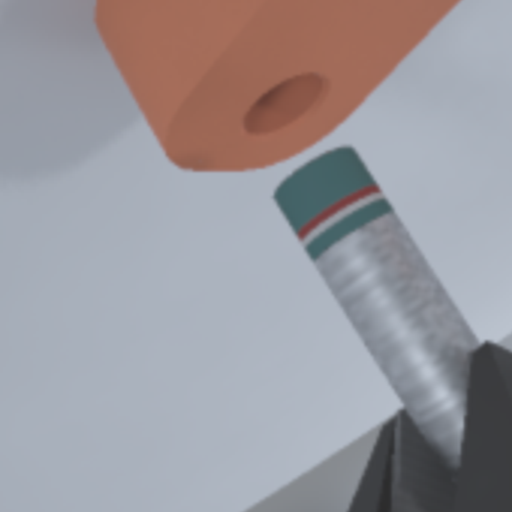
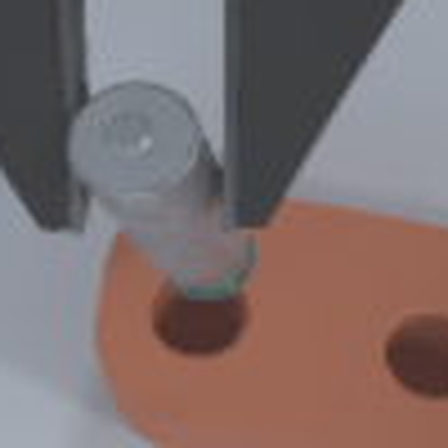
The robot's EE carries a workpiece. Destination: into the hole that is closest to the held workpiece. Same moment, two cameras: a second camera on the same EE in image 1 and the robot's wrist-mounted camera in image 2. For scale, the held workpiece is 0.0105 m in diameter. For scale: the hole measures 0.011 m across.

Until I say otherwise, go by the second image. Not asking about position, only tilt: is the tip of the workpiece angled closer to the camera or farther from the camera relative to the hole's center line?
farther
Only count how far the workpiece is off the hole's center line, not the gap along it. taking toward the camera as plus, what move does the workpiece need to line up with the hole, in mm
+4 mm
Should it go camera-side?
Yes.
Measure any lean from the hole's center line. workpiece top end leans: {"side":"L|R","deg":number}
{"side":"L","deg":7}
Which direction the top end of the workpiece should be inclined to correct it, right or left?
It should be inclined to the right.
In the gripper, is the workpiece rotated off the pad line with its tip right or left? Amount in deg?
right, 7°
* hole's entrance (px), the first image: x=285, y=108
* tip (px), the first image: x=312, y=170
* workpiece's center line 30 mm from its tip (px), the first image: x=461, y=403
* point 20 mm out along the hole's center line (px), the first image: x=377, y=243
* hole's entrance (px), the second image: x=197, y=312
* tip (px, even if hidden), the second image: x=207, y=257
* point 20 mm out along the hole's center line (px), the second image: x=195, y=258
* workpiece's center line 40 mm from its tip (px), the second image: x=140, y=152
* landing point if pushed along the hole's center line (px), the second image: x=207, y=284
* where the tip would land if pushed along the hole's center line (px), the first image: x=267, y=103
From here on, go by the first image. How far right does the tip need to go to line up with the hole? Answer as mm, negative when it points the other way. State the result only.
1
